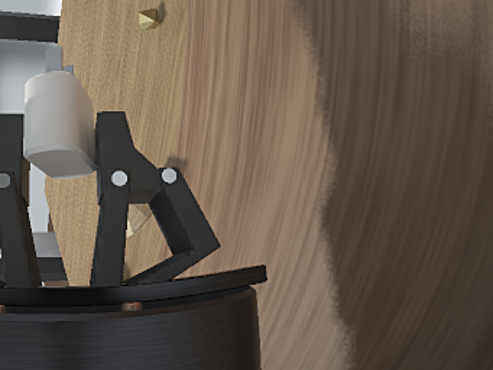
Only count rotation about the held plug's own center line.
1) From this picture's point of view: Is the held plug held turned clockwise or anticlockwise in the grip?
anticlockwise
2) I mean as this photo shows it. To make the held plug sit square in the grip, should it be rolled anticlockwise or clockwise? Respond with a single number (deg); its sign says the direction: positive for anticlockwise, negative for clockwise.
-19.3
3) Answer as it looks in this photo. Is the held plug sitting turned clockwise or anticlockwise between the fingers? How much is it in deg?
19.3 degrees anticlockwise
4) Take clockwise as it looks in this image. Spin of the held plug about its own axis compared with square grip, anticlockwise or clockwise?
anticlockwise
